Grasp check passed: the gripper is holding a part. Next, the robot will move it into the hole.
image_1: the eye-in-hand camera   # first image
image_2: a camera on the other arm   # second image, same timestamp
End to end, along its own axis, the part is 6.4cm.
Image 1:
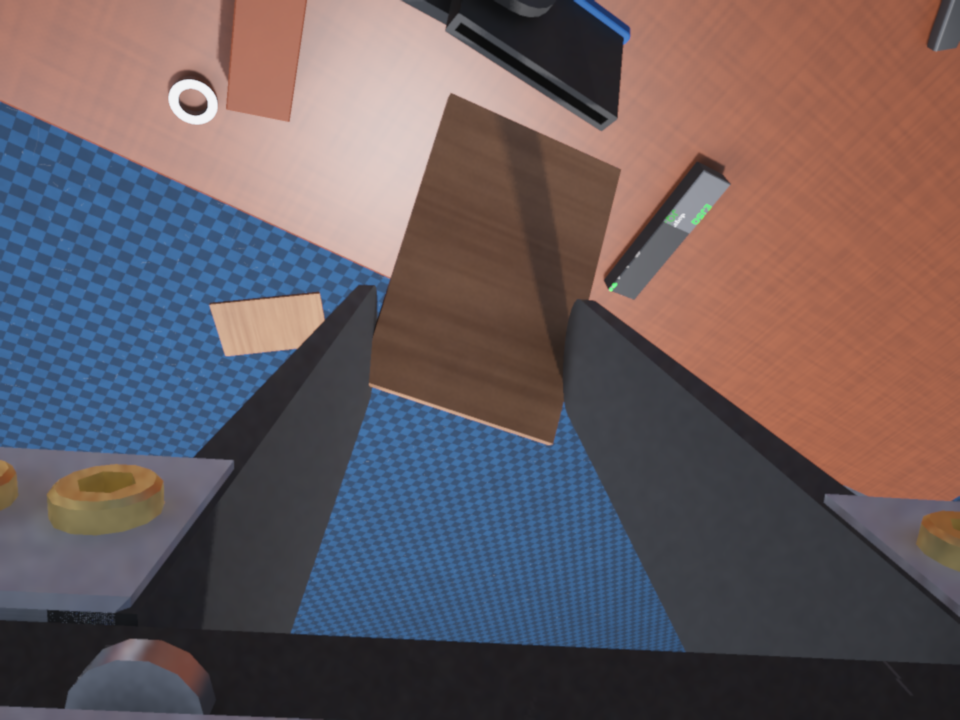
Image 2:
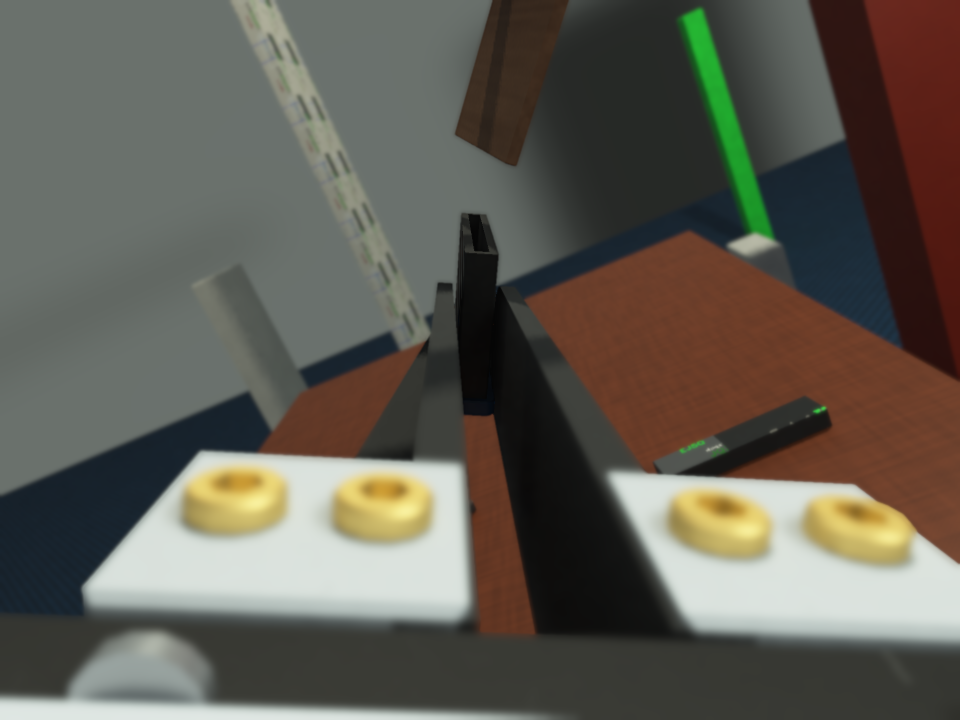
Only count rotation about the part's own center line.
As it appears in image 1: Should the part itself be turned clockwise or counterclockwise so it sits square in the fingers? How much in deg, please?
Counterclockwise, 15.4°
